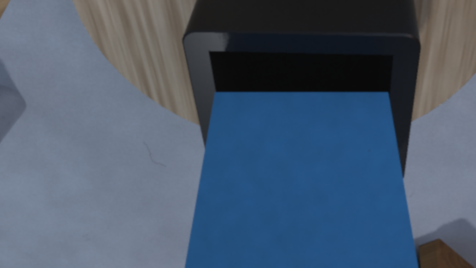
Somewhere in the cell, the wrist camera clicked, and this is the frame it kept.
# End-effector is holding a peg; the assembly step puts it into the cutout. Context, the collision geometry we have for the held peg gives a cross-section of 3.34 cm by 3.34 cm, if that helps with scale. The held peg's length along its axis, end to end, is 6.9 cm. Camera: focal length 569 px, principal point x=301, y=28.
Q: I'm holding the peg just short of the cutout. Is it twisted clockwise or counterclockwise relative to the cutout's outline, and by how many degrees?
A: Clockwise, 1.8 degrees.

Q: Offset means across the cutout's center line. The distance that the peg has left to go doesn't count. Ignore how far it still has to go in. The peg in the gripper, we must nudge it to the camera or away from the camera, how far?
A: To the camera, 4 mm.

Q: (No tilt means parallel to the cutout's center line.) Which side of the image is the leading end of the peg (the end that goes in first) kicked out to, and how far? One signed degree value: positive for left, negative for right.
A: 4.0°

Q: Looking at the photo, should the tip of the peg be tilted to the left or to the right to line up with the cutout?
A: To the right.

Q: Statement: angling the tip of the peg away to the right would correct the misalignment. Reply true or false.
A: true
